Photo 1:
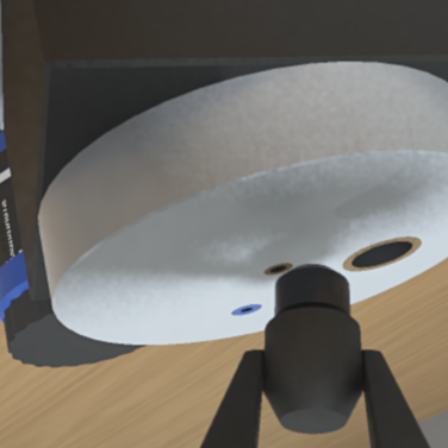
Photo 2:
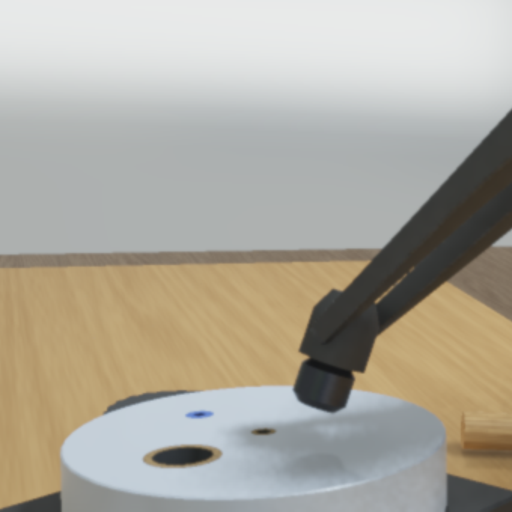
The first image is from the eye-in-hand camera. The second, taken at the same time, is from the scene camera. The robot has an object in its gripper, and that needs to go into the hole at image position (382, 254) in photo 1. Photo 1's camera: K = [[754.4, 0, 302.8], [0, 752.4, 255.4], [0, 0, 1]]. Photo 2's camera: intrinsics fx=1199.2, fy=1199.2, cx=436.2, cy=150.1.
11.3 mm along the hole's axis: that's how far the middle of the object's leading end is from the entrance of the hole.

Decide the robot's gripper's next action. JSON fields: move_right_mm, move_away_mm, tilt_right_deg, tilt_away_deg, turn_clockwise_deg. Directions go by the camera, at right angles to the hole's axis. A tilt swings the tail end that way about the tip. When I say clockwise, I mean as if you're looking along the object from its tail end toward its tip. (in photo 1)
{"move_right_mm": 18.5, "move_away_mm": 35.1, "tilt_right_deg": 12, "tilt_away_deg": 17, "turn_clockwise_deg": 0}
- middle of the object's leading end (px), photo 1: (312, 277)
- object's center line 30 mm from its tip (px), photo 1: (313, 399)
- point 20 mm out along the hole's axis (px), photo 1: (404, 321)
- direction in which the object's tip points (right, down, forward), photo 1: [0.00, -0.83, 0.56]
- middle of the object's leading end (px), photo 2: (316, 406)
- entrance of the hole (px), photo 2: (182, 456)
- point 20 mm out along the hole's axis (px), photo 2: (181, 388)
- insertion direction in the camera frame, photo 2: [0.01, 1.00, 0.05]
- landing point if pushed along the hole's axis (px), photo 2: (316, 443)
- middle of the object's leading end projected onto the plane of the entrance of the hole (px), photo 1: (299, 234)
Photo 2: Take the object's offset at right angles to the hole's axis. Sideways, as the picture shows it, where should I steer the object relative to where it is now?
Further left
